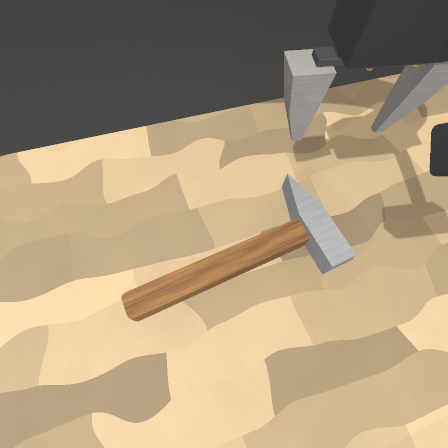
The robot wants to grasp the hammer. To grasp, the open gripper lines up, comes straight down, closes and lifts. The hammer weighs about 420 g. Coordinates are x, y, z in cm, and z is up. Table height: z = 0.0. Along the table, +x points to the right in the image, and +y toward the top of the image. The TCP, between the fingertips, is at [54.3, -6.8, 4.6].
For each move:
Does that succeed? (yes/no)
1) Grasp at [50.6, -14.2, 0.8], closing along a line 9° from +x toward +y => yes
